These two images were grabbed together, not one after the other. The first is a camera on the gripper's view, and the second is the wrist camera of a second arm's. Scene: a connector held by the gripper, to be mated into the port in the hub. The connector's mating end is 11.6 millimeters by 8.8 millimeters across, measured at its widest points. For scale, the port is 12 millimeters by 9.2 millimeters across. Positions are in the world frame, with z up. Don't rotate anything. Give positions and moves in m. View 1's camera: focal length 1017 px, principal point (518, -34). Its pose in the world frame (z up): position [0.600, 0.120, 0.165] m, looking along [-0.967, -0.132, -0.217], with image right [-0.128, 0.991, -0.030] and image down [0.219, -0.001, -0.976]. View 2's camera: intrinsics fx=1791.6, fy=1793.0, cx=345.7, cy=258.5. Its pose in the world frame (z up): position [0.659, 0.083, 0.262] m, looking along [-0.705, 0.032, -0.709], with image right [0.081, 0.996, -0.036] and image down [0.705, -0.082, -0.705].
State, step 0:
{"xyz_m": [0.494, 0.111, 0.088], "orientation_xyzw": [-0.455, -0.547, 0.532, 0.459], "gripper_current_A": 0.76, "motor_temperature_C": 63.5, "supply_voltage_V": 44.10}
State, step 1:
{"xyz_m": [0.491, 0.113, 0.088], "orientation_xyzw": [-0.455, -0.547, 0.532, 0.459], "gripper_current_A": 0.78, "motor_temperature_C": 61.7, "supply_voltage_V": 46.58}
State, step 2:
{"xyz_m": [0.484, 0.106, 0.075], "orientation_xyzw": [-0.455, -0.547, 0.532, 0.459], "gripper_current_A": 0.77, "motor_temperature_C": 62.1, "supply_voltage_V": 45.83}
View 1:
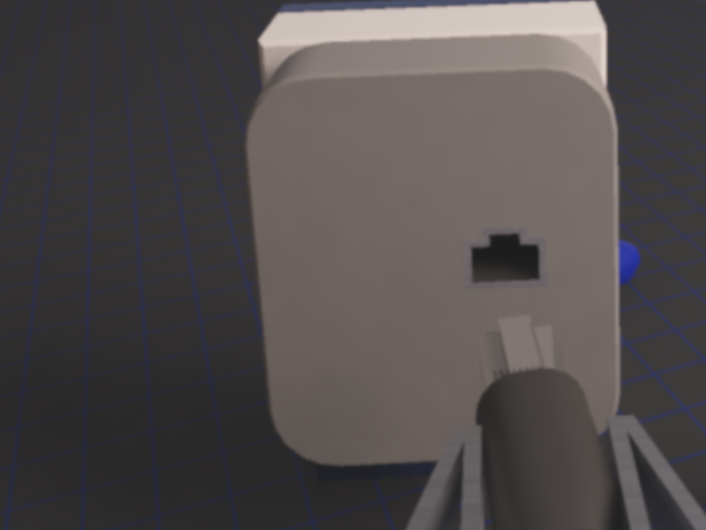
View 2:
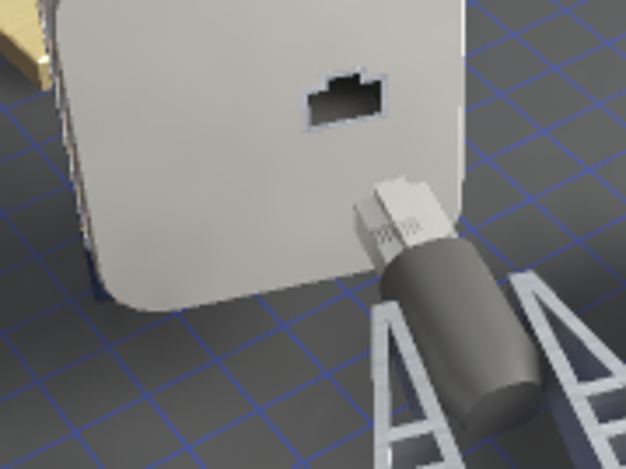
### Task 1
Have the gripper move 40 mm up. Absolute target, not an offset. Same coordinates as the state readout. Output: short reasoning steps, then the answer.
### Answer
Now at [0.484, 0.106, 0.075]
Move by [0.000, 0.000, 0.040]
x: 0.484 + 0.000 = 0.484
y: 0.106 + 0.000 = 0.106
z: 0.075 + 0.040 = 0.115
=> [0.484, 0.106, 0.115]

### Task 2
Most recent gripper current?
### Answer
0.77 A
